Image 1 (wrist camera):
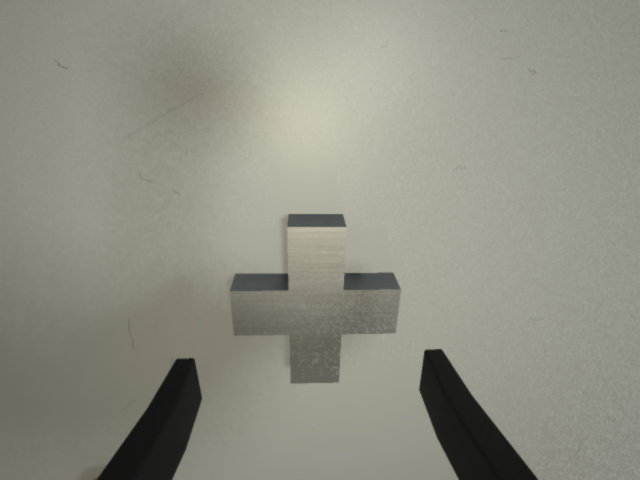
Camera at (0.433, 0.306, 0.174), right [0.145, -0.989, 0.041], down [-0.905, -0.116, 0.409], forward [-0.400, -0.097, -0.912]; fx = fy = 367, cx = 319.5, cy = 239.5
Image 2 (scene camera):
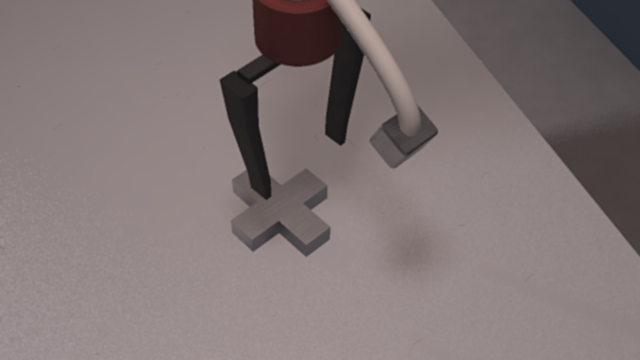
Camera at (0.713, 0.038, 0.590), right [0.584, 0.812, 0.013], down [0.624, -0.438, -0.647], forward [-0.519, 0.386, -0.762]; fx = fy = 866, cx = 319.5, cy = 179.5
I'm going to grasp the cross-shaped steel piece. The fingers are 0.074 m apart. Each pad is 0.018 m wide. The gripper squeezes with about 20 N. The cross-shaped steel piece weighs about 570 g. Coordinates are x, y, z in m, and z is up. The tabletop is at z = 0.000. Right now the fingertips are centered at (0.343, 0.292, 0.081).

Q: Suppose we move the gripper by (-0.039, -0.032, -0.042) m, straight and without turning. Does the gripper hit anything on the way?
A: No.

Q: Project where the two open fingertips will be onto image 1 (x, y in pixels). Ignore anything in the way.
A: (287, 381) and (438, 375)
